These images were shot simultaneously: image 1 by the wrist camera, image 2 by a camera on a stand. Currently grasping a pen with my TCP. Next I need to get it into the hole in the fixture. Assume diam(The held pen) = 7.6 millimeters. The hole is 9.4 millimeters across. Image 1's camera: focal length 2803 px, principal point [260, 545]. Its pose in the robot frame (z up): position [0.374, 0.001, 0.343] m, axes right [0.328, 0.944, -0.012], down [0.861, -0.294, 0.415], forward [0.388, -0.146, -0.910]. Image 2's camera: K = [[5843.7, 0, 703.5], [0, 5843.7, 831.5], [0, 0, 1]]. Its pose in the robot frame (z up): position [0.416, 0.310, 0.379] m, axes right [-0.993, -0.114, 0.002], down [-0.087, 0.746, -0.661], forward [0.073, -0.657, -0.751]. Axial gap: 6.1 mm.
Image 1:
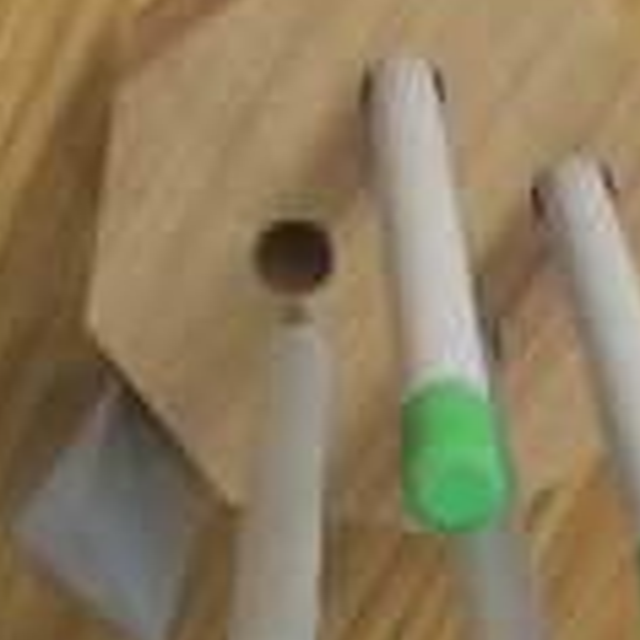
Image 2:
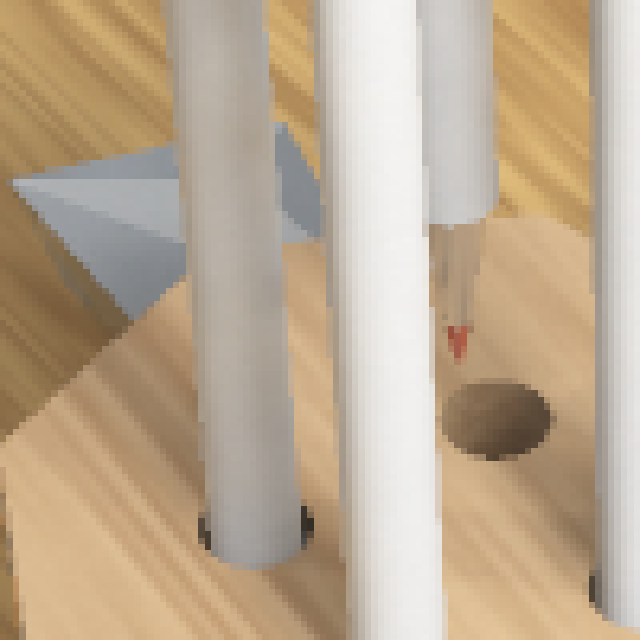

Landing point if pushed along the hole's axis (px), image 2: [461, 412]
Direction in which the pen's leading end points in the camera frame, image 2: [0.00, 0.69, 0.73]
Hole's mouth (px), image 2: [496, 419]
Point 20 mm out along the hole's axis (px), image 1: [293, 316]
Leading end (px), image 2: [459, 359]
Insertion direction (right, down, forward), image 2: [0.00, 0.66, 0.75]
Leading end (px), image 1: [297, 300]
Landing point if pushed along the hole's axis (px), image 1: [297, 282]
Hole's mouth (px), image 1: [293, 257]

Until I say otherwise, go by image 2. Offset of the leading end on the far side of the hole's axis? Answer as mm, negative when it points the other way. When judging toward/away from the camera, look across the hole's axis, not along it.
1
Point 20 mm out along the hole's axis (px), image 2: [490, 242]
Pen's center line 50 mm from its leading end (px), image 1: [284, 479]

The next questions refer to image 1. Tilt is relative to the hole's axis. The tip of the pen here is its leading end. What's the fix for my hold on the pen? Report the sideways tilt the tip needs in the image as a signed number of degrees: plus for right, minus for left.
-1.6°

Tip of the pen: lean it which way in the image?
Left

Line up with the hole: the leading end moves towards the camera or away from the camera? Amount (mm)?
Towards, 3 mm
